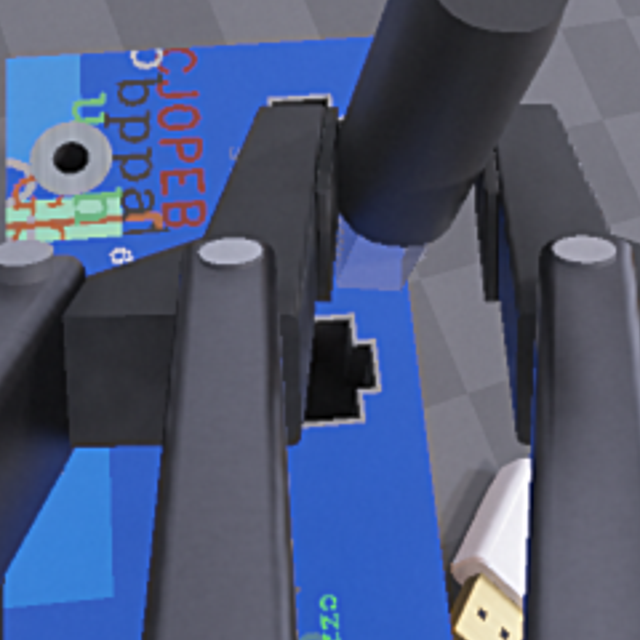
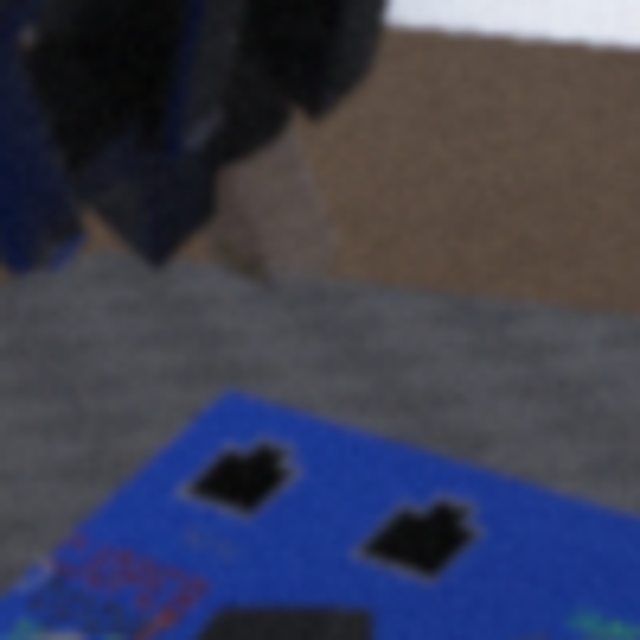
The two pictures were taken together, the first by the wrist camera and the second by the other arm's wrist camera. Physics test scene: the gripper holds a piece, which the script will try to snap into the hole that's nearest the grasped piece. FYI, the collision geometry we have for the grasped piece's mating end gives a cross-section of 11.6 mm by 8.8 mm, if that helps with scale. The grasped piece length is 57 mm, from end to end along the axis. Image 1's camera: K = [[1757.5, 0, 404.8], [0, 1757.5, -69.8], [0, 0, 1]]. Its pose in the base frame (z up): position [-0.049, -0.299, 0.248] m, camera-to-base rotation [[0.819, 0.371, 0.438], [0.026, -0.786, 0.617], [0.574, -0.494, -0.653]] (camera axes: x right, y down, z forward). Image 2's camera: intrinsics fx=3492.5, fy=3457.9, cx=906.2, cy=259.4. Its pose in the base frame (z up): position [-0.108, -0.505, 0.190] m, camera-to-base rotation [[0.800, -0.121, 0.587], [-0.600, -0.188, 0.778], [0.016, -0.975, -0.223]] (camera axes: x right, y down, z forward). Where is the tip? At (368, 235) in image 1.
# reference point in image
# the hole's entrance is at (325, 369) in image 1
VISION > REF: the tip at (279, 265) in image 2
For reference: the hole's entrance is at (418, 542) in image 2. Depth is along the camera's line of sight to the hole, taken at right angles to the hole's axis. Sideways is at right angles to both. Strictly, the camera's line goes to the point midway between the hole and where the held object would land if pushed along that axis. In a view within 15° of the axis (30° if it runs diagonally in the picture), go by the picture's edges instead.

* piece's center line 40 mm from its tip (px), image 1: (452, 53)
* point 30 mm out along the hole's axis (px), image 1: (339, 271)
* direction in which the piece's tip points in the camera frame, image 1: [-0.19, 0.52, 0.84]
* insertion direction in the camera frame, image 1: [-0.09, 0.54, 0.84]
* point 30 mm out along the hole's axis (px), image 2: (287, 314)
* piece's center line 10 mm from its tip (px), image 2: (242, 178)
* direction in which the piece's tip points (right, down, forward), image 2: [0.25, 0.82, 0.52]
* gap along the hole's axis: 33.1 mm
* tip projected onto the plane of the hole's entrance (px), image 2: (423, 517)
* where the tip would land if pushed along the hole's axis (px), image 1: (349, 347)

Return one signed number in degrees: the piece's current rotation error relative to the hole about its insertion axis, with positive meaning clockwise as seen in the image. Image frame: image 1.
6

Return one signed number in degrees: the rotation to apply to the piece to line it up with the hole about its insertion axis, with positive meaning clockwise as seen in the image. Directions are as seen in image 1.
-6

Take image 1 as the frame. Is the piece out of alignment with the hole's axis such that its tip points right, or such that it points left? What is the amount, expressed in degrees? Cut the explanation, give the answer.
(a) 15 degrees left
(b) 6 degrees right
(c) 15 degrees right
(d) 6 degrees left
d

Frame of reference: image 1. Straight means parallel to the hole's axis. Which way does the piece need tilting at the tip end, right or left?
Right

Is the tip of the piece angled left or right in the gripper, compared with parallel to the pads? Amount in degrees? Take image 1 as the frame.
left, 11 degrees

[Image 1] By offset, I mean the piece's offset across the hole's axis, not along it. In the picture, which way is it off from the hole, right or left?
right

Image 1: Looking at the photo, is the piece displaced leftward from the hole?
No

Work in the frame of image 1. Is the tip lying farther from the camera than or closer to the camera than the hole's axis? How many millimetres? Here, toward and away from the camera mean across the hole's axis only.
farther, 3.1 mm
